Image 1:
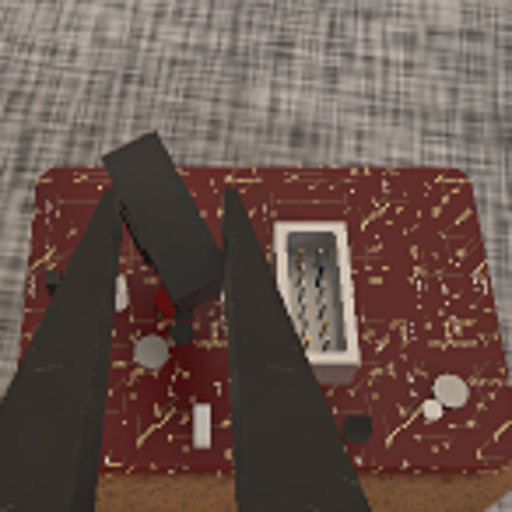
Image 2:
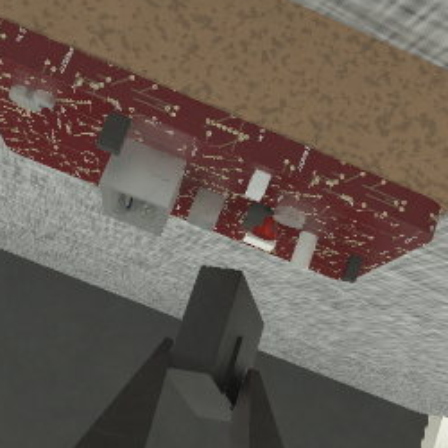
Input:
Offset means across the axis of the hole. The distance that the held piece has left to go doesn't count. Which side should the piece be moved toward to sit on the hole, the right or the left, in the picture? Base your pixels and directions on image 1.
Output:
right
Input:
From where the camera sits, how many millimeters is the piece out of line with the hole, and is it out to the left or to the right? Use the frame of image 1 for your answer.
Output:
31.3 mm, to the left
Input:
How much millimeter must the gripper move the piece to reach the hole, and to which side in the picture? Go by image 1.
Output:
31.3 mm to the right
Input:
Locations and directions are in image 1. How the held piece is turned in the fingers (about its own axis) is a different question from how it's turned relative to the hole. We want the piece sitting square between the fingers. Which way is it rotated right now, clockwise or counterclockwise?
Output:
Right now it's rotated counterclockwise, by 27°.
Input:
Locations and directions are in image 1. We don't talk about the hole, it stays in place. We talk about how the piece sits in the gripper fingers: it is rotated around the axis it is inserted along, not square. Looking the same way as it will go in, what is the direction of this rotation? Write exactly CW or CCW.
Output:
CCW
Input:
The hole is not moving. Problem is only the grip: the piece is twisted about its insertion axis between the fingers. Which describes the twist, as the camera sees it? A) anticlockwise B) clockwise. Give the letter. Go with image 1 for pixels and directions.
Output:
A
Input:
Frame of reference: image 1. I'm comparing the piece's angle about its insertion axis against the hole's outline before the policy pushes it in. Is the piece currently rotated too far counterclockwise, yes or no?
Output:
Yes.
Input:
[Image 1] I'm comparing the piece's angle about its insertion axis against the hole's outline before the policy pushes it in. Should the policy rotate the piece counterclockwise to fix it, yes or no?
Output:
No.
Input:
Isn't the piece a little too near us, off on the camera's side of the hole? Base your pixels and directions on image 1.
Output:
No
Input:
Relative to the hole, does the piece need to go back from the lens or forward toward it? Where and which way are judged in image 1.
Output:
Forward toward the lens, 1.4 mm.
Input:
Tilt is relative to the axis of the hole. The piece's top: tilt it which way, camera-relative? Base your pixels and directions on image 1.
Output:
Away from the camera.
